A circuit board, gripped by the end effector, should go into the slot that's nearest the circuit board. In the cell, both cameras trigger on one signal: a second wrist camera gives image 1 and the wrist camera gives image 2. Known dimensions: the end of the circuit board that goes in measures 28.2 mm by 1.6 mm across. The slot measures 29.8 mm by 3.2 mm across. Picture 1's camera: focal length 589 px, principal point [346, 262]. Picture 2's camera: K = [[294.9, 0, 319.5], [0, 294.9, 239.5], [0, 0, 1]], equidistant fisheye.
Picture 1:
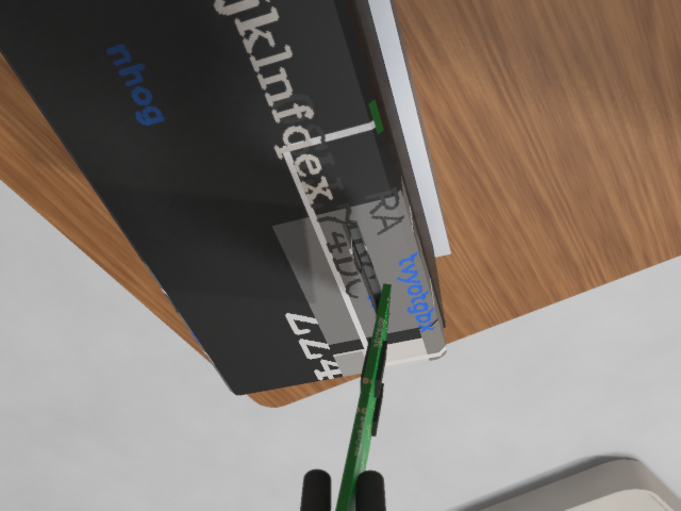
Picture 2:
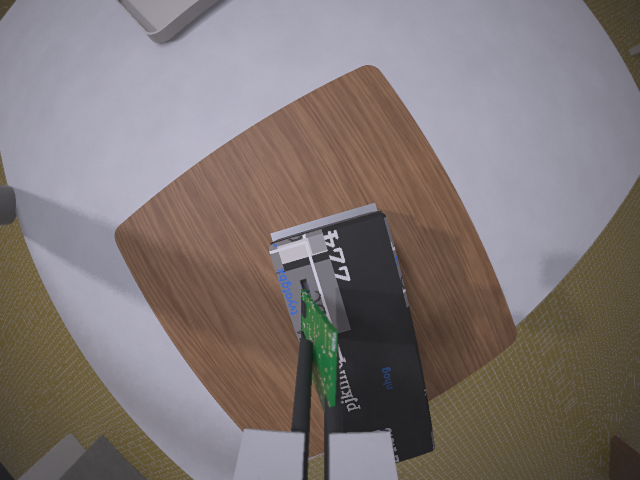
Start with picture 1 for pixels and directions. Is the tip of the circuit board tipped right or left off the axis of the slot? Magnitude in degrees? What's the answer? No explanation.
11 degrees right

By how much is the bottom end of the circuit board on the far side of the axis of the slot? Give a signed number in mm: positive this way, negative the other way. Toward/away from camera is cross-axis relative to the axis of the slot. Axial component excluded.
0

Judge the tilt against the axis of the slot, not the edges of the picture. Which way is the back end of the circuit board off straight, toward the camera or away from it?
Away from the camera, by 4°.

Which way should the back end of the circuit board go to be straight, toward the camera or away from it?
Toward the camera, by 4°.

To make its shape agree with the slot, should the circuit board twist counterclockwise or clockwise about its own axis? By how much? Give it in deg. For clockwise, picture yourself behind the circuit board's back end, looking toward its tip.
18 degrees counterclockwise
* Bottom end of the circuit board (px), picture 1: [383, 329]
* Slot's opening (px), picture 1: [366, 272]
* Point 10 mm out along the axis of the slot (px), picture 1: [367, 301]
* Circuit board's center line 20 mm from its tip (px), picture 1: [368, 410]
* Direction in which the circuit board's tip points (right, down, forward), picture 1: [0.20, -0.68, 0.70]
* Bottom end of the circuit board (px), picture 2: [302, 318]
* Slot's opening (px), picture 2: [311, 306]
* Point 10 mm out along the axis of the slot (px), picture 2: [310, 312]
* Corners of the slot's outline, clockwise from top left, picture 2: [300, 280], [306, 279], [322, 330], [316, 331]
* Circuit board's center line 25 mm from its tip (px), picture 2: [310, 334]
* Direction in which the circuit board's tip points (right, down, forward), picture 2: [-0.18, 0.00, 0.98]
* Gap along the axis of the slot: 19 mm
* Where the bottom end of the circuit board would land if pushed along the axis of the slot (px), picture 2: [304, 306]
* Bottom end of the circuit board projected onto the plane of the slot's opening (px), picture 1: [381, 271]

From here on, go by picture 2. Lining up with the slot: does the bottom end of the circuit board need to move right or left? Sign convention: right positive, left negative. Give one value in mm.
+3
